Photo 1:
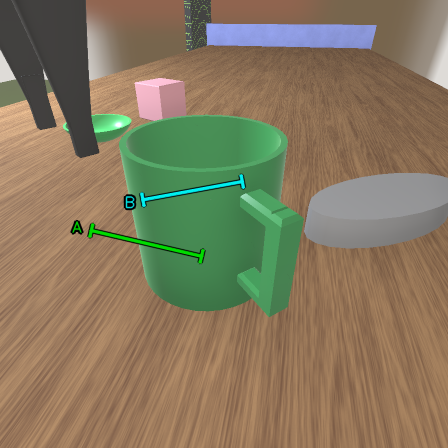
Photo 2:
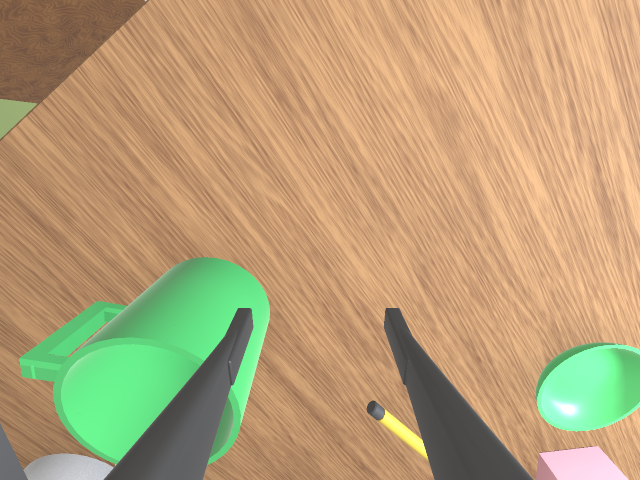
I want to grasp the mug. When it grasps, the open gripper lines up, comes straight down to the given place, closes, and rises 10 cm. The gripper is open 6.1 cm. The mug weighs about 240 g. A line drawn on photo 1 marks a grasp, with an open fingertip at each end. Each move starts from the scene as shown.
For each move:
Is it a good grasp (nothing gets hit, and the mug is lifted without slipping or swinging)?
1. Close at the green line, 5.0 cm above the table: No.
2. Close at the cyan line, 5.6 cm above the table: No.
